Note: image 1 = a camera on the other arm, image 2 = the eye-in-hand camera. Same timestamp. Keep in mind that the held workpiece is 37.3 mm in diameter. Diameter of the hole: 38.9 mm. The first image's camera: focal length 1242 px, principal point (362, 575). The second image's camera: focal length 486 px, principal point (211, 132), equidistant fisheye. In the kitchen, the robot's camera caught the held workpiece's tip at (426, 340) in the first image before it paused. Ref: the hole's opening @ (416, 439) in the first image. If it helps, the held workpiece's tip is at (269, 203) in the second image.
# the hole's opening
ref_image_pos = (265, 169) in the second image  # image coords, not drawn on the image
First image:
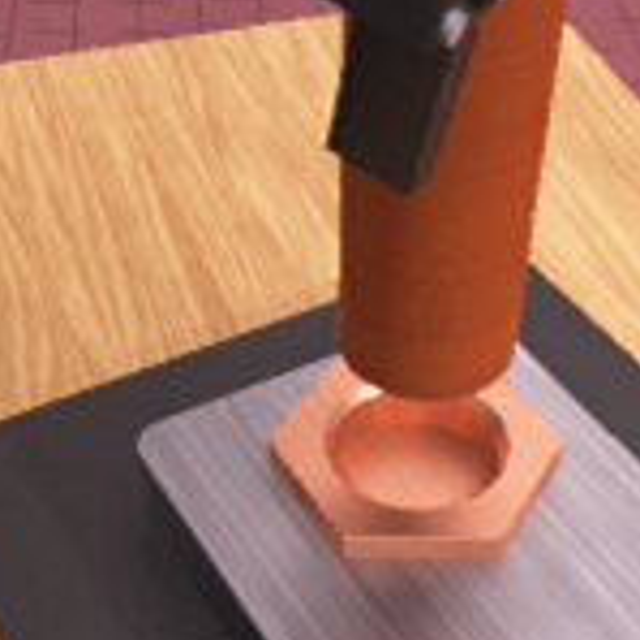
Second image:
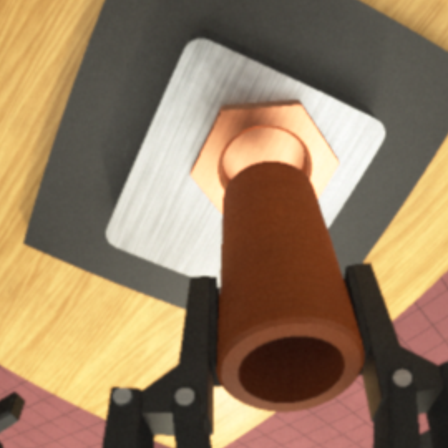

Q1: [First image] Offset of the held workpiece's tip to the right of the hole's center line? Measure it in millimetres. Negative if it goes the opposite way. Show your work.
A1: Tip at (426, 340), hole at (416, 439)
Gap along the axis ≈ 29.2 mm
Pushed straight in, it lands at (417, 441)
Its miss has a component of 0.9 px to the right
Scale that way ≈ 4.37 px/mm
Offset = 0.9 / 4.37 = 0.2 mm
=> 0.2
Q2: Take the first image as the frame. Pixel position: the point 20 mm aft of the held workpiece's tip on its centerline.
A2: (432, 261)
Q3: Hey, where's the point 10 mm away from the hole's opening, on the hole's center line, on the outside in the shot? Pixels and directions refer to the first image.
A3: (419, 407)
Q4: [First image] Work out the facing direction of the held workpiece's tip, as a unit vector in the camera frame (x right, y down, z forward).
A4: [-0.02, 0.64, 0.77]
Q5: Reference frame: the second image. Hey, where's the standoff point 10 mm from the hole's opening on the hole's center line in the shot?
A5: (267, 180)
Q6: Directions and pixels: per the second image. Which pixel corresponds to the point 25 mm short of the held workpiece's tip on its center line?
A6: (274, 238)
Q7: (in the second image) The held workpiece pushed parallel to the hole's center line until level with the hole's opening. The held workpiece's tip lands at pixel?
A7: (264, 170)
